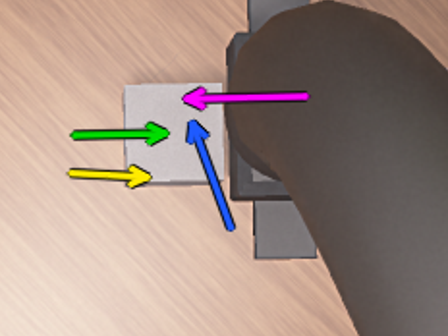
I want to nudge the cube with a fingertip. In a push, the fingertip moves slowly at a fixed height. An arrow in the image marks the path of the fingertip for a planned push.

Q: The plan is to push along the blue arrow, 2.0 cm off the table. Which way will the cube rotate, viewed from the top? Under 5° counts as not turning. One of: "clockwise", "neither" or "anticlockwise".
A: anticlockwise

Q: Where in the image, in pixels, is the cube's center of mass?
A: [172, 136]

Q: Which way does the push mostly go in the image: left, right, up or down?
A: up
